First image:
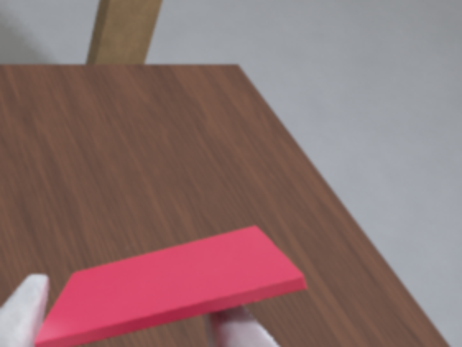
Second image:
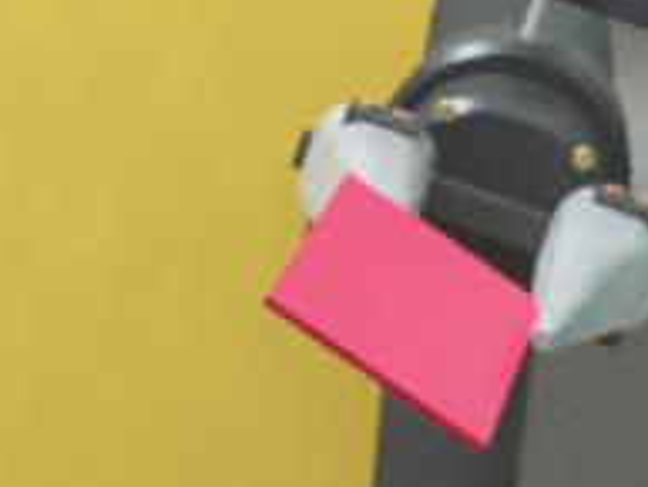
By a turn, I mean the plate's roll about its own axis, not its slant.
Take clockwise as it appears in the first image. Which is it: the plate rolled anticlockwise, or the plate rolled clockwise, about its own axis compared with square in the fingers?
Anticlockwise
